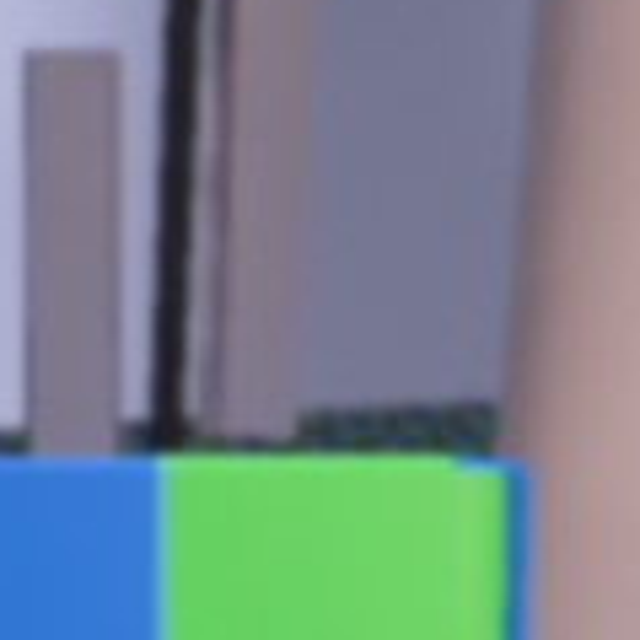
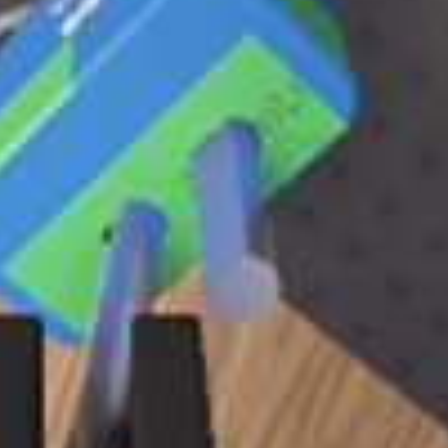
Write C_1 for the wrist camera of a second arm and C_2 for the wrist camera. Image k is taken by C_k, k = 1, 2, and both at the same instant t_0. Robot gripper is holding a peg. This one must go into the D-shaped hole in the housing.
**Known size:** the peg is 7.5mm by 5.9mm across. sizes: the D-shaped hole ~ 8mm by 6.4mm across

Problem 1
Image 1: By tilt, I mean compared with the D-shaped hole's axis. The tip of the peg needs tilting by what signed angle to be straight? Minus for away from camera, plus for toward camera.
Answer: +5.9°
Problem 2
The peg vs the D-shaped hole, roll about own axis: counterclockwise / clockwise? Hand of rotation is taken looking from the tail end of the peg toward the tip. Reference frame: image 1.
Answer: counterclockwise
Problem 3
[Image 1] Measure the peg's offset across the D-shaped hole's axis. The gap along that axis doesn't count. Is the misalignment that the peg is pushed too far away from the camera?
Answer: No
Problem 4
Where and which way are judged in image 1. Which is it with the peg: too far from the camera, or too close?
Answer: Too close to the camera, 1.5 mm.
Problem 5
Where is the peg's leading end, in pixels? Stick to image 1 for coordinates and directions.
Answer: (246, 436)
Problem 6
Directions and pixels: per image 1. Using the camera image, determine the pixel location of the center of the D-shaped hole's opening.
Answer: (261, 475)
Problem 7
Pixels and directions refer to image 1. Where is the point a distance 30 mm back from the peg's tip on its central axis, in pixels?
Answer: (259, 25)
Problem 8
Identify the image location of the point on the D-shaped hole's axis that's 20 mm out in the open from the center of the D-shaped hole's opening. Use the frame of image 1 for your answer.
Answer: (262, 213)
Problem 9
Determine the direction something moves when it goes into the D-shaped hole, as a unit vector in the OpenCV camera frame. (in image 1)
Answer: [0.00, 1.00, 0.09]
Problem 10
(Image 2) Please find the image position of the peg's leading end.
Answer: (134, 227)
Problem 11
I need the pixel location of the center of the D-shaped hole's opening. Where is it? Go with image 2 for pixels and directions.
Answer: (135, 230)
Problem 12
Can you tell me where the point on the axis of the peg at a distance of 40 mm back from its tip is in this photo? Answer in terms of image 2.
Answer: (94, 409)
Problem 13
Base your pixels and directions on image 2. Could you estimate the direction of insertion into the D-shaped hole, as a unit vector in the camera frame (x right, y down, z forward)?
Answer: [0.00, -0.54, 0.84]
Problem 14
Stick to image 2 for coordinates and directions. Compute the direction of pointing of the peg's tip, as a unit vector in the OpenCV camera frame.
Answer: [0.09, -0.50, 0.86]
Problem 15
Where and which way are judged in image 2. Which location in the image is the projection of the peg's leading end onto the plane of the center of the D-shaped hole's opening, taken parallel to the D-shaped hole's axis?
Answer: (134, 216)
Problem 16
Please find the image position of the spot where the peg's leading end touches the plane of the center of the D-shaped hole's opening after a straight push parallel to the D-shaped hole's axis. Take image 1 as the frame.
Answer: (246, 474)
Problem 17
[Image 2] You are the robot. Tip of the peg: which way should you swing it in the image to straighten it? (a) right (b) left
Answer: b
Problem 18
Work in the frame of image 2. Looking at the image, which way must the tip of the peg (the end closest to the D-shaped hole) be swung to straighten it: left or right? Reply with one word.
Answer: left
